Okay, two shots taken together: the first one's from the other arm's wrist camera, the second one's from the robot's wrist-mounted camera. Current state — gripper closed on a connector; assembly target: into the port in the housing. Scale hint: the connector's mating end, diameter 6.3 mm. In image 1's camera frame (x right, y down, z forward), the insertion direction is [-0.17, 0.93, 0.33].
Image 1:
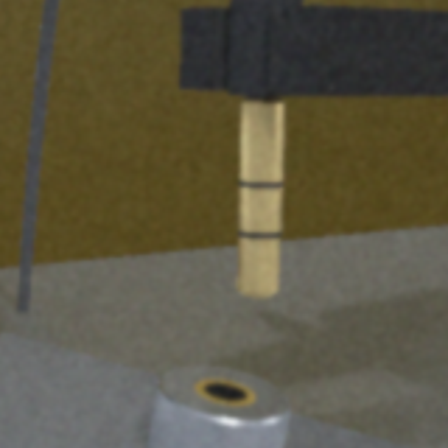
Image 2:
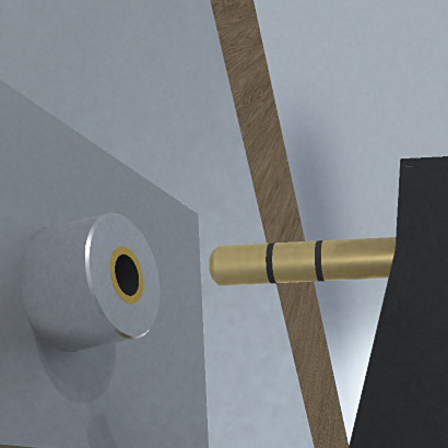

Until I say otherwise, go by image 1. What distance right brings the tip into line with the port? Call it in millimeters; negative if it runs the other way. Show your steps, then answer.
Tip at [257, 295], port at [225, 392]
Gap along the axis ≈ 15.9 mm
Pushed straight in, it lands at [238, 390]
Its miss has a component of 12.3 px right
Scale that way ≈ 6.44 px/mm
Offset = 12.3 / 6.44 = 1.9 mm
Final answer: -1.9

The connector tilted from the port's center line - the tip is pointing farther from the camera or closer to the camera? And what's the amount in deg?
8° closer

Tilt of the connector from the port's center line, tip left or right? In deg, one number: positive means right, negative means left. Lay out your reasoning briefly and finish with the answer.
Tip at [257, 295]
30 mm back along its center line: [263, 95]
If it were straight, that would be at [296, 102]
The difference has a component of 33.7 px left
At about 6.85 px/mm, that's 33.7 / 6.85 = 4.9 mm
Its back end leans asin(4.9 / 30) = 9° that way, so its tip points right
Final answer: 9

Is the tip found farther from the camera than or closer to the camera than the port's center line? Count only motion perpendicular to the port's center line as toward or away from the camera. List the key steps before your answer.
Image 1: tip at [257, 295], port at [225, 392]
Image 2: tip at [213, 266], port at [127, 275]
Let g be the gap along the axis, d the offset away from image 1's camera, and s the offset to the right in image 1
s ≈ 1.9 mm
In image 1 it looks 15.4 mm out along the axis: 0.92 g + 0.39 d = 15.4
In image 2 it looks 1.5 mm across the axis (down is positive): 0.98 d - 0.19 s = 1.5
Solving: g = 15.9 mm, d = 1.9 mm
Final answer: farther
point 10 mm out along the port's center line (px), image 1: [237, 332]
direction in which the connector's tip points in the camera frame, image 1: [-0.02, 0.98, 0.19]
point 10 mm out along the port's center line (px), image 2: [183, 262]
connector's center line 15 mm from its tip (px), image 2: [308, 261]
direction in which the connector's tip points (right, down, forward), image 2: [-1.00, 0.05, 0.01]
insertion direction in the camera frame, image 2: [-0.97, 0.21, 0.16]
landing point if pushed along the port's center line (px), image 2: [121, 285]

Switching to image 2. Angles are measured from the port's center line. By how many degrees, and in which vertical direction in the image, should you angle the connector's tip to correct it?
9° down
